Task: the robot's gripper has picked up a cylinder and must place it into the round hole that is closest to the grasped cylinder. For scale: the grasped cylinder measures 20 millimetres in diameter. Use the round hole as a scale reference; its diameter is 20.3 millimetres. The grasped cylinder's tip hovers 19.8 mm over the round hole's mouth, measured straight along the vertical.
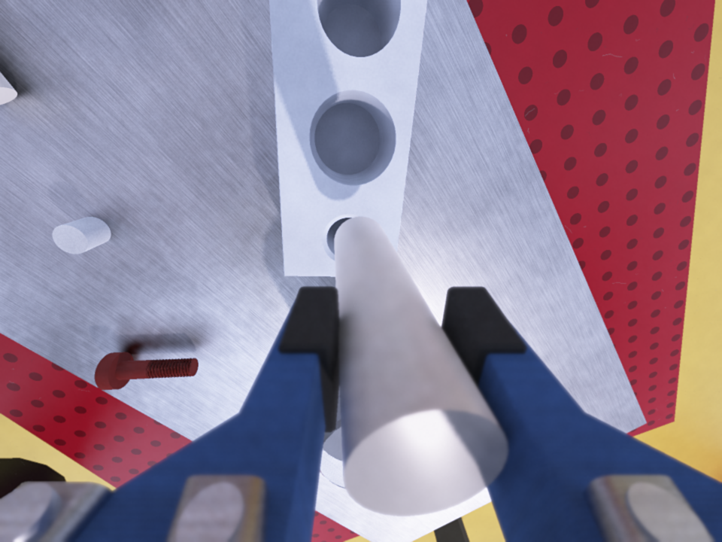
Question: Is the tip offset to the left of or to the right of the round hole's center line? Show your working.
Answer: Tip at (360, 242), round hole at (348, 240)
Gap along the axis ≈ 19.8 mm
Pushed straight in, it lands at (356, 227)
Its miss has a component of 9.9 px to the right
Scale that way ≈ 2.21 px/mm
Offset = 9.9 / 2.21 = 4.5 mm
Answer: right
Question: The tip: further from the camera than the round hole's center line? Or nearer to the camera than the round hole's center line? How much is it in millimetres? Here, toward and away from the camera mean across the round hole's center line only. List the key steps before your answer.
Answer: Tip at (360, 242), round hole at (348, 240)
Gap along the axis ≈ 19.8 mm
Pushed straight in, it lands at (356, 227)
Its miss has a component of 10.7 px nearer to the camera
Scale that way ≈ 2.12 px/mm
Offset = 10.7 / 2.12 = 5.0 mm
Answer: nearer, 5.0 mm
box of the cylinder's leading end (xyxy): [334, 216, 385, 265]
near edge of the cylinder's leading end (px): (354, 217)
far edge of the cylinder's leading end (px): (365, 265)
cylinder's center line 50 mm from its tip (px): (381, 314)
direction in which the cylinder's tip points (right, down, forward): [-0.10, -0.41, 0.91]
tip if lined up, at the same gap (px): (351, 256)
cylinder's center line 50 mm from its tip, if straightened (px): (381, 314)
